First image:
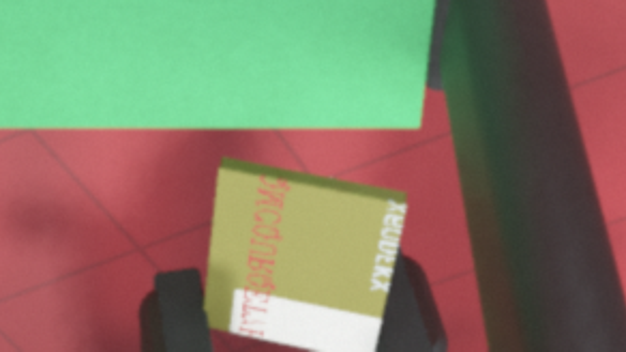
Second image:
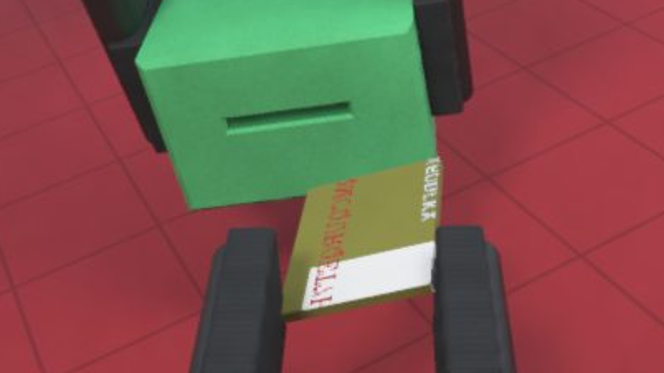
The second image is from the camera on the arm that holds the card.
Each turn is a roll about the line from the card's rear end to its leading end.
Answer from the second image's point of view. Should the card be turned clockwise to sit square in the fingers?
yes
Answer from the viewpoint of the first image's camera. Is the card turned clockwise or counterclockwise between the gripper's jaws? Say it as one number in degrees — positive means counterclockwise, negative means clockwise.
-19
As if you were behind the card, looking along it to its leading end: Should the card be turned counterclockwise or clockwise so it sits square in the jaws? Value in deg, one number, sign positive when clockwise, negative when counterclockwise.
+19
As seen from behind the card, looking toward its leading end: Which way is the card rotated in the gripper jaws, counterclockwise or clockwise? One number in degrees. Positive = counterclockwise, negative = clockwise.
+19
